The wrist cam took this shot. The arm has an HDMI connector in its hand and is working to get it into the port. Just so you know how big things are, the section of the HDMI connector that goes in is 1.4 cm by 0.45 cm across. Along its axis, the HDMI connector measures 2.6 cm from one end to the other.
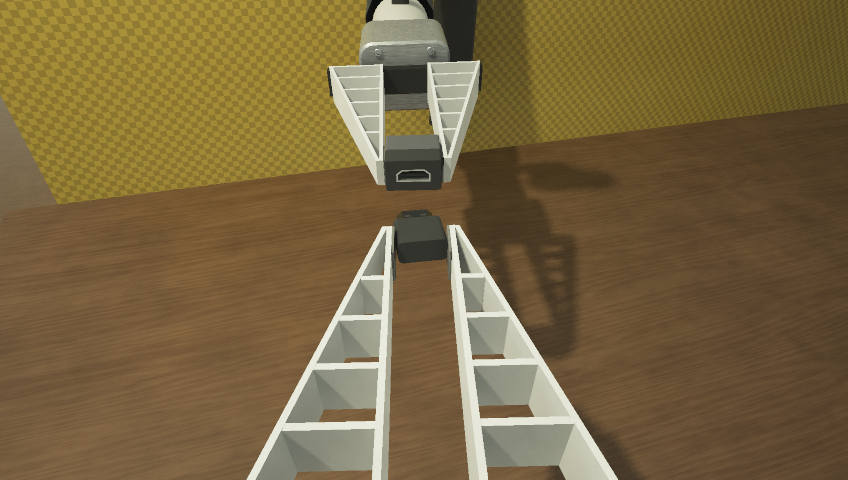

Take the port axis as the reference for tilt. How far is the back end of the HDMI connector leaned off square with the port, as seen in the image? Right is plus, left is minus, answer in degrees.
6.4°

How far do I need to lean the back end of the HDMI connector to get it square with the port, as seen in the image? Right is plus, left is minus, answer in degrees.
-6.4°

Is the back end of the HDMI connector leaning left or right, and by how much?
Right, 6.4°

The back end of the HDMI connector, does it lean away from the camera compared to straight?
No

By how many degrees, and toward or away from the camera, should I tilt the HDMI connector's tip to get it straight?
7.2 degrees, toward the camera.

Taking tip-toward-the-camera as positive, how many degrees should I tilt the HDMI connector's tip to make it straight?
7.2 degrees

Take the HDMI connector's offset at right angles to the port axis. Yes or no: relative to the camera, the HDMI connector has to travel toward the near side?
No

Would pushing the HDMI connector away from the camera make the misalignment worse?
No
